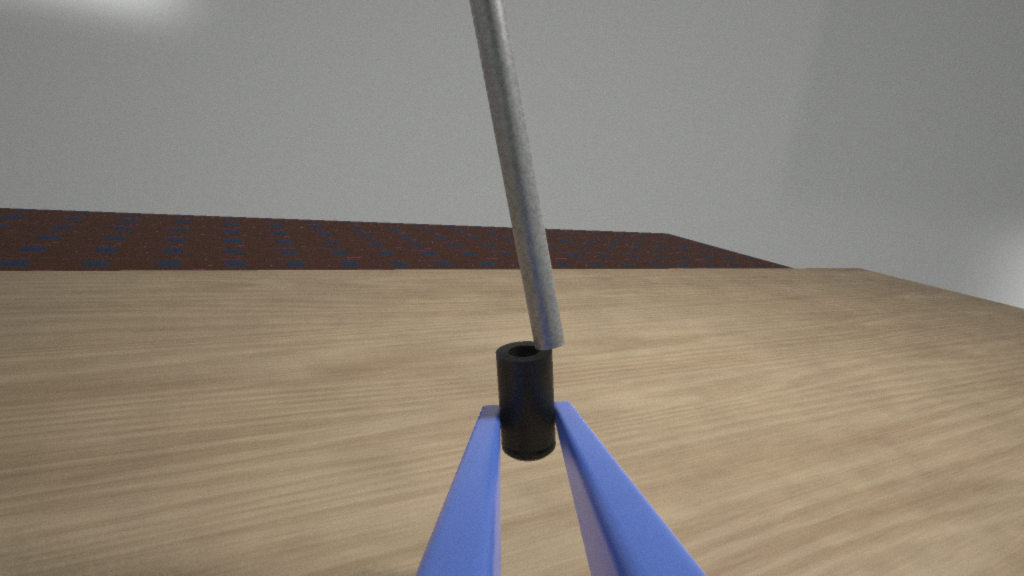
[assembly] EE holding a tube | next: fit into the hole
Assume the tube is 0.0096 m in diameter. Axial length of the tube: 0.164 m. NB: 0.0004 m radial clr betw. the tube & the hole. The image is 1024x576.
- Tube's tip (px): [549, 344]
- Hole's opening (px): [523, 350]
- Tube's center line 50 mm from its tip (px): [520, 185]
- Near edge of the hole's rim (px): [523, 356]
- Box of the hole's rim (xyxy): [508, 345, 539, 356]
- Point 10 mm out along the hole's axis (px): [522, 321]
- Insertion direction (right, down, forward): [0.05, 0.97, 0.25]
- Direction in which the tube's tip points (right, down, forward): [0.19, 0.97, 0.18]
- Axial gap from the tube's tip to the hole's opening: 3.0 mm
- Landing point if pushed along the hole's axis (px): [550, 353]
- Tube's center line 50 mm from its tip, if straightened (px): [543, 183]
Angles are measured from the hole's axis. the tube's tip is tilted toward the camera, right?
yes
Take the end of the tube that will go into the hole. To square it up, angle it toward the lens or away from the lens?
Away from the lens
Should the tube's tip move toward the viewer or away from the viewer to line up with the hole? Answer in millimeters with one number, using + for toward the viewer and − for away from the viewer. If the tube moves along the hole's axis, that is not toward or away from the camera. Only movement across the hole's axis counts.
-3.4
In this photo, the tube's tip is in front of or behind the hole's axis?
In front
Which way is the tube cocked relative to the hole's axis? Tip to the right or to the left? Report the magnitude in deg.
Right, 7.8 degrees
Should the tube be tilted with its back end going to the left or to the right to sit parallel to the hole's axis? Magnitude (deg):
Right, 7.8 degrees
